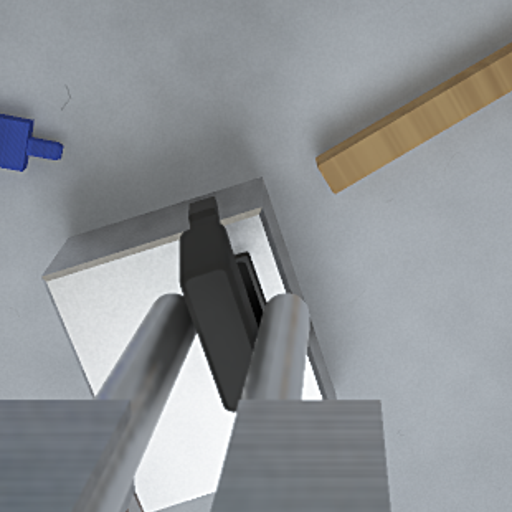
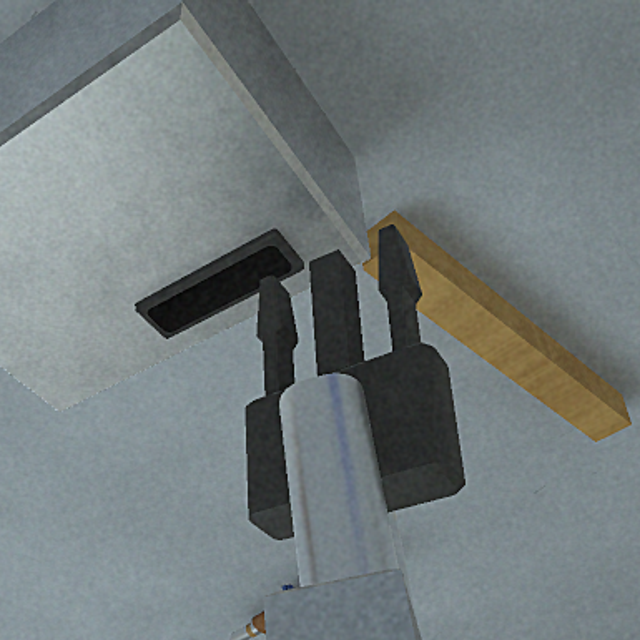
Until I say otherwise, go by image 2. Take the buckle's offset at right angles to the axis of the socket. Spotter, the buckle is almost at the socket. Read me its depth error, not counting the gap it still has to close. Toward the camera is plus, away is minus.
+9.8 mm
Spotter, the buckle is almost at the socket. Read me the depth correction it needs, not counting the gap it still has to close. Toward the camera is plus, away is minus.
-9.8 mm
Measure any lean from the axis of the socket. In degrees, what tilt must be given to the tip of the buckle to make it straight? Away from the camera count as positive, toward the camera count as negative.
+6°
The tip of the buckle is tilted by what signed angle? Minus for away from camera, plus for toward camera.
+6°
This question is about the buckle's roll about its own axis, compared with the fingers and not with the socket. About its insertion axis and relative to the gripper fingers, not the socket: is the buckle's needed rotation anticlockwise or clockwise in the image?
clockwise
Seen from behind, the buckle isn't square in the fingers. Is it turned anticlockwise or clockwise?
anticlockwise
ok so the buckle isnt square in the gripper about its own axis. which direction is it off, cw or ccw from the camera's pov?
ccw
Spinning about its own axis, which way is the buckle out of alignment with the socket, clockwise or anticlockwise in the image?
It's out clockwise.
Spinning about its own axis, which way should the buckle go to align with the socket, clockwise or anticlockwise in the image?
It should go anticlockwise.
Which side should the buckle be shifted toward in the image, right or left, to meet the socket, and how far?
Left, 18.2 mm
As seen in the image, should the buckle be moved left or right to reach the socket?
Left
